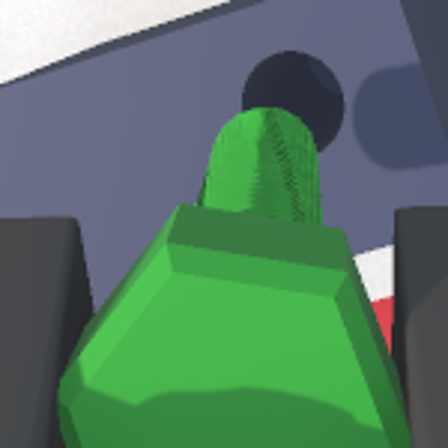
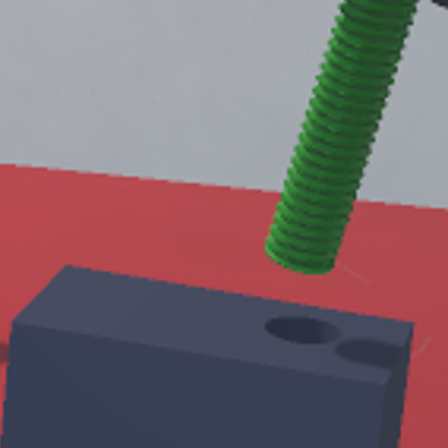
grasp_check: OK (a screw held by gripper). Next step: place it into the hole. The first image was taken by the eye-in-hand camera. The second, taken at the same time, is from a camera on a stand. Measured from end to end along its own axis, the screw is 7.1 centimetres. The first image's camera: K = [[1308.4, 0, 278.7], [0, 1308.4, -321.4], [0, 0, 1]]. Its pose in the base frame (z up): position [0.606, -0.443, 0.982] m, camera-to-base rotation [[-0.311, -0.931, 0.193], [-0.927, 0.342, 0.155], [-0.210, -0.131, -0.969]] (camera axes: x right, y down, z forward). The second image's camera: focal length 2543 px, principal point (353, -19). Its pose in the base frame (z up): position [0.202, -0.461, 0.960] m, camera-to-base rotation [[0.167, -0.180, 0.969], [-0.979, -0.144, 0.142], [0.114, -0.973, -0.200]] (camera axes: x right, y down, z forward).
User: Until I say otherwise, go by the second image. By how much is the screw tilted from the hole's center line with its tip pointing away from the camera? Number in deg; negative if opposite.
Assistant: 5
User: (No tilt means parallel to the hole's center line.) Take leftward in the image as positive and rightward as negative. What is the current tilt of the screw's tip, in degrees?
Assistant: 10°
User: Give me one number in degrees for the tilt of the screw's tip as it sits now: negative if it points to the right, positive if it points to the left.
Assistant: +10°
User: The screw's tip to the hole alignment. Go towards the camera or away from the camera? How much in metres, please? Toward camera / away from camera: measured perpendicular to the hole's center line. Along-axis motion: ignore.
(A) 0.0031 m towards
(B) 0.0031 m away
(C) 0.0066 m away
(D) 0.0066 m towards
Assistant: B
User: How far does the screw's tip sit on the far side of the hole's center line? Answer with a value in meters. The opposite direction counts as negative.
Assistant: -0.0031
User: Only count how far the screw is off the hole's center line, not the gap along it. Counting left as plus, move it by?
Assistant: -2.1 mm
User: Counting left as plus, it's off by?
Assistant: 2.1 mm
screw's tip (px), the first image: (265, 160)
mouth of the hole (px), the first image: (292, 105)
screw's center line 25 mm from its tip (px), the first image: (257, 220)
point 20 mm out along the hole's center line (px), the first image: (254, 140)
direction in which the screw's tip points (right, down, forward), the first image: [0.02, 0.15, 0.99]
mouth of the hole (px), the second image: (303, 330)
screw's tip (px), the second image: (298, 258)
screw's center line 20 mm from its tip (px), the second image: (334, 145)
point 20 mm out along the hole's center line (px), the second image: (317, 211)
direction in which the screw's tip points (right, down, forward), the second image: [-0.29, 0.92, 0.27]
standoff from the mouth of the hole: 0.0128 m
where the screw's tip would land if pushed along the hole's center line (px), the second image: (289, 335)
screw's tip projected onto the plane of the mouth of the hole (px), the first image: (288, 136)
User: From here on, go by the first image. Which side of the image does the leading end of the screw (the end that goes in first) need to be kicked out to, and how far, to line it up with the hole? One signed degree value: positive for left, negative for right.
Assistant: -11°
